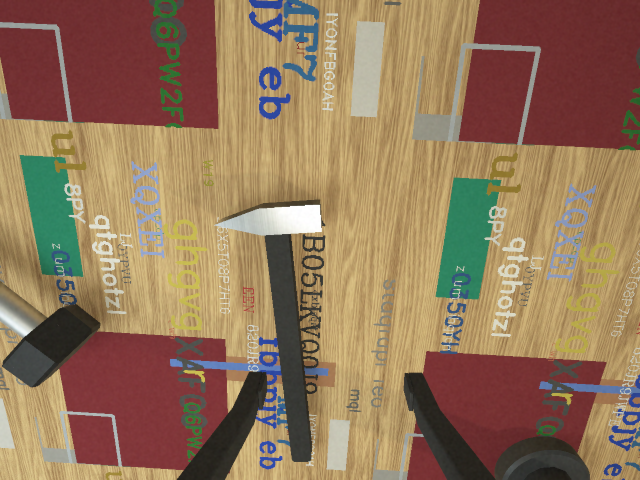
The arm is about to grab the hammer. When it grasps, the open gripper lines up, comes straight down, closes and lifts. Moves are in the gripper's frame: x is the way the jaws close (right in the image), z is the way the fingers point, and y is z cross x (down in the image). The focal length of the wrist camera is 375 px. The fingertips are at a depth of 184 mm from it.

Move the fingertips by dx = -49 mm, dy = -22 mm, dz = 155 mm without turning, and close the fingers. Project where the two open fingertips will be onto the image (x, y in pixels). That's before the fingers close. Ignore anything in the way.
(240, 242) and (316, 242)

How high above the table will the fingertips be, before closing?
12 mm

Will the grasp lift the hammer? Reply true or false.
true
